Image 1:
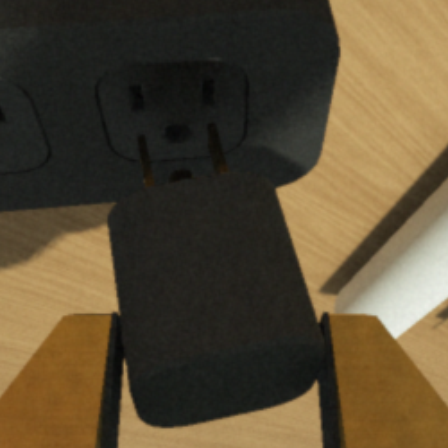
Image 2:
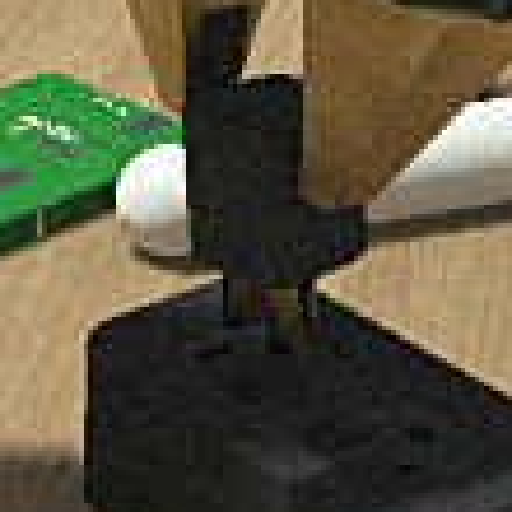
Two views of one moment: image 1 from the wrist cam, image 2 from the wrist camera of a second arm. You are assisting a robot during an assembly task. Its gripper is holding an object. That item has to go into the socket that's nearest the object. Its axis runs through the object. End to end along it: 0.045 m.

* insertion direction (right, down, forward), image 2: [-0.06, 0.89, 0.44]
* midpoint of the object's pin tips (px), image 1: (178, 156)
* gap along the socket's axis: 4.6 mm
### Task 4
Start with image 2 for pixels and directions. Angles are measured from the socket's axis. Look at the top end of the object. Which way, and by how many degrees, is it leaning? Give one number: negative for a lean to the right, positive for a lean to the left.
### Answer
+7°
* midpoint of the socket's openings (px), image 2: (255, 358)
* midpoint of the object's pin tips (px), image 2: (283, 326)
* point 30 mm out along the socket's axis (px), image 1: (184, 262)
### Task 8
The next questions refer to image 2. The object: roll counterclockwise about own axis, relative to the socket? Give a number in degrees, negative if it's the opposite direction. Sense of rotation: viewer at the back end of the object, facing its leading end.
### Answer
-1
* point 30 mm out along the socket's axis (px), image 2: (266, 214)
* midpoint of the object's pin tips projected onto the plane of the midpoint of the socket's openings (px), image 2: (281, 347)
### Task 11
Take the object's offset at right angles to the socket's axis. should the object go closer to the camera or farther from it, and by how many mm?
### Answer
closer to the camera, 4.7 mm
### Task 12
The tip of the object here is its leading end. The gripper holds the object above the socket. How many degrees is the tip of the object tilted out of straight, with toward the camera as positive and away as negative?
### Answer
+3°
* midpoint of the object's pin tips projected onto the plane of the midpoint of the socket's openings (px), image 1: (177, 136)
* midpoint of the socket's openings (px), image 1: (174, 114)
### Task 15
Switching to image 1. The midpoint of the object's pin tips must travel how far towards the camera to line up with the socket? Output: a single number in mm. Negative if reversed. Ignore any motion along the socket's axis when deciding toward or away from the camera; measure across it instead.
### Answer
6.7
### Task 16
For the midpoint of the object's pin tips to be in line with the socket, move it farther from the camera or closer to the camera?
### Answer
closer
